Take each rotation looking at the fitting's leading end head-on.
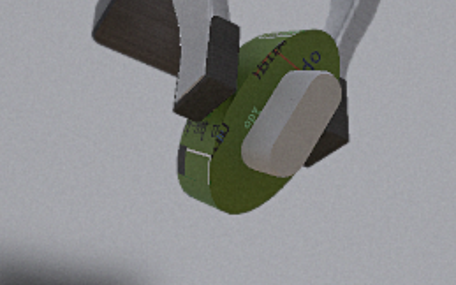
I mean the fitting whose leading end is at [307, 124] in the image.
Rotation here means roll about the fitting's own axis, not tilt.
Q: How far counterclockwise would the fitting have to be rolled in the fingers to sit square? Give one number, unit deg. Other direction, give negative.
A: +13
